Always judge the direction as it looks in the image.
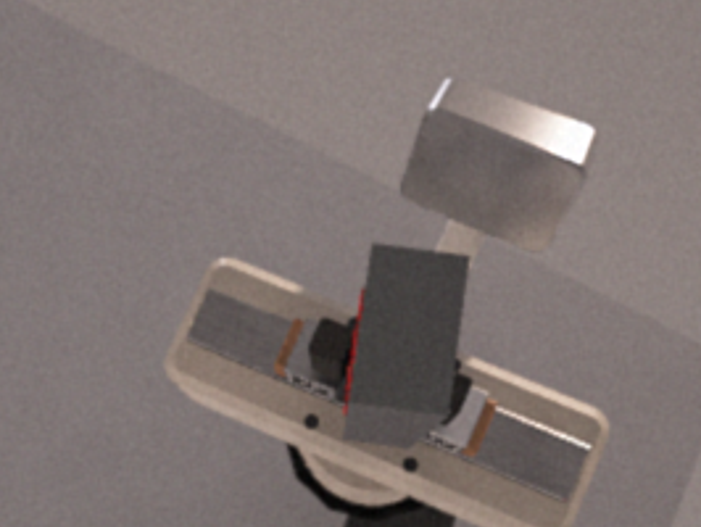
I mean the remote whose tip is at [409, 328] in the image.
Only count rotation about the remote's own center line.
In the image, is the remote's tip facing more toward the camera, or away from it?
toward
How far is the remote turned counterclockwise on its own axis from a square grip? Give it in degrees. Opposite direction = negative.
+15
